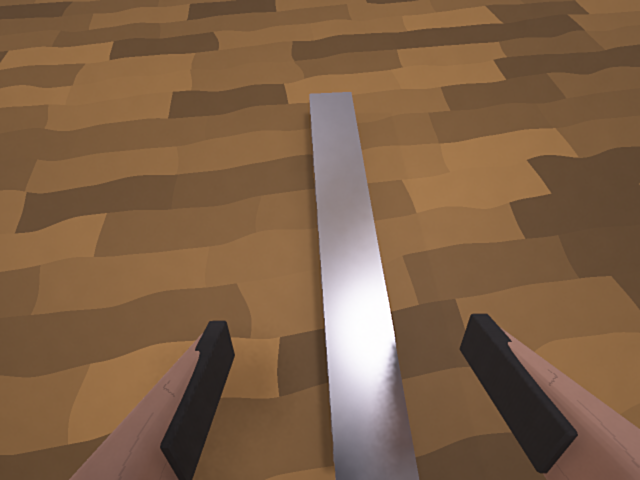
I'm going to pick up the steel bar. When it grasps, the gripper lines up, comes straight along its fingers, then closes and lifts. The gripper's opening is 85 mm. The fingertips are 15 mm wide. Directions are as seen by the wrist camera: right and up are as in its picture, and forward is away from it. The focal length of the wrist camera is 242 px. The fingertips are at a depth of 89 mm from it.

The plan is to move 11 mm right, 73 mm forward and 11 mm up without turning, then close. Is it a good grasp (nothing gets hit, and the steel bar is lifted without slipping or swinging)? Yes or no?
No

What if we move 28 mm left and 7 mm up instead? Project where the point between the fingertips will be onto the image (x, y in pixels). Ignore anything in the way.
(272, 315)

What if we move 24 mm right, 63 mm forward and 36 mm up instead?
(374, 237)

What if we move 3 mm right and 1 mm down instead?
(357, 338)

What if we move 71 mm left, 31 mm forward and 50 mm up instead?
(197, 208)

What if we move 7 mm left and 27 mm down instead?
(327, 408)

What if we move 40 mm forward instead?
(339, 305)

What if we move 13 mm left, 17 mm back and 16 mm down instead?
(311, 411)

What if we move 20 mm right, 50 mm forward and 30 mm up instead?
(373, 248)
